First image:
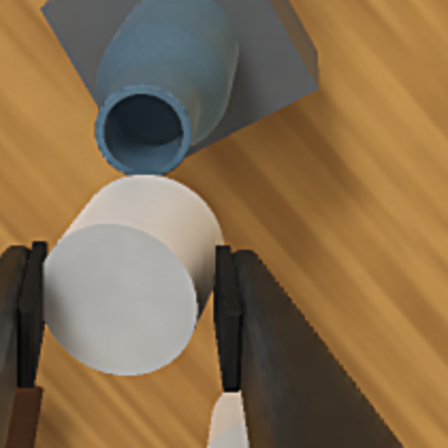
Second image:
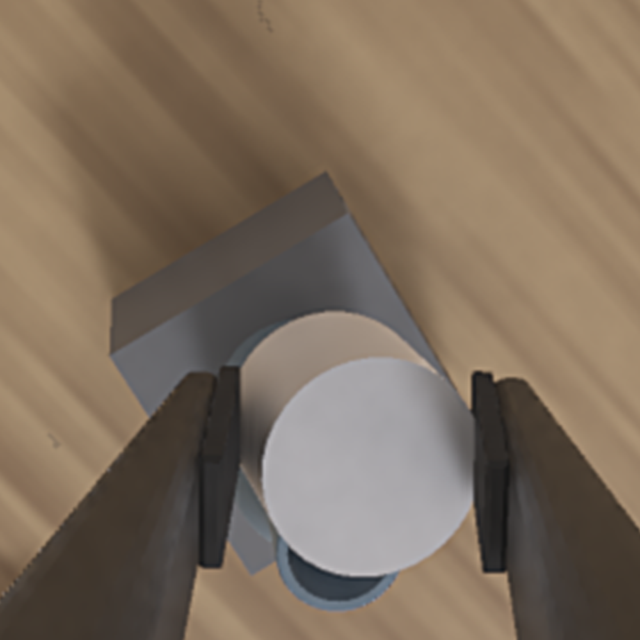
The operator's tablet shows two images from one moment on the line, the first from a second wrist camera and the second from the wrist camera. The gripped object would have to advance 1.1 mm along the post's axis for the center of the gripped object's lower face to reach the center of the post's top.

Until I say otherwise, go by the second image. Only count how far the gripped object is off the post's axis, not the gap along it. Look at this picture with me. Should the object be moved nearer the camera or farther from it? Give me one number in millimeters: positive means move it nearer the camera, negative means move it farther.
-11.5 mm

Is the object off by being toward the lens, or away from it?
Toward the lens, 11.5 mm.

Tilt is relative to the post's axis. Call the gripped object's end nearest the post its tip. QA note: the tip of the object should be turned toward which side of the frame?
Right

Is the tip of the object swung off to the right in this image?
No.
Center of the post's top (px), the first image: (143, 132)
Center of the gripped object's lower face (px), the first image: (151, 244)
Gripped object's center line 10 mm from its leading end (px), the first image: (126, 284)
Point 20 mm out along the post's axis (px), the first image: (115, 197)
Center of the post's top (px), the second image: (340, 551)
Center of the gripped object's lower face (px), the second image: (328, 411)
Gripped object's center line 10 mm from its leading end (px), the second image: (360, 451)
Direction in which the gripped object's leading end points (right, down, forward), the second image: [-0.25, -0.13, 0.96]
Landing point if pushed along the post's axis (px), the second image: (327, 406)
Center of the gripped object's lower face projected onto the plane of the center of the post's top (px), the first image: (152, 240)

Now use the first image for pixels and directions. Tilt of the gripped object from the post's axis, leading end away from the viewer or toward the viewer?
Toward

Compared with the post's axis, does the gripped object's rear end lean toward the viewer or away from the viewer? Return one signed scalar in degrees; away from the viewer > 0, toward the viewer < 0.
4
